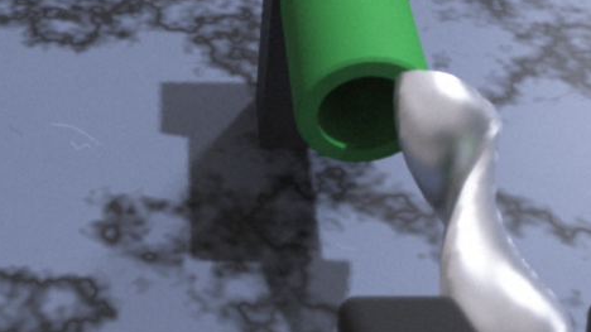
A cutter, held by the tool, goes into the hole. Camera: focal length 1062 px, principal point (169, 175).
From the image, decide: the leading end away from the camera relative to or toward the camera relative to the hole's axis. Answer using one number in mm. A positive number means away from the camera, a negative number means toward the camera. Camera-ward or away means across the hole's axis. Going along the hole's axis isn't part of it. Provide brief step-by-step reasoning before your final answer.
Leading end at (438, 91), hole at (365, 114)
Gap along the axis ≈ 0.1 mm
Pushed straight in, it lands at (437, 90)
Its miss has a component of 5.7 px toward the camera
Scale that way ≈ 6.81 px/mm
Offset = 5.7 / 6.81 = 0.8 mm
Answer: -0.8
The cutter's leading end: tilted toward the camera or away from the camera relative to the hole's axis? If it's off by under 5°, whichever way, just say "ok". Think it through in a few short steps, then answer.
Leading end at (438, 91)
30 mm back along its center line: (500, 307)
If it were straight, that would be at (500, 307)
The difference has a component of 0.0 px away from the camera
At about 6.92 px/mm, that's 0.0 / 6.92 = 0.0 mm
Its tail end leans asin(0.0 / 30) = 0° that way
Answer: ok
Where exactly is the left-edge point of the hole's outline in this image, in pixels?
(318, 125)
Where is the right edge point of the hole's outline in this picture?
(414, 102)
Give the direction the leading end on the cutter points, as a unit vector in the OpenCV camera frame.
[0.00, -0.69, 0.72]
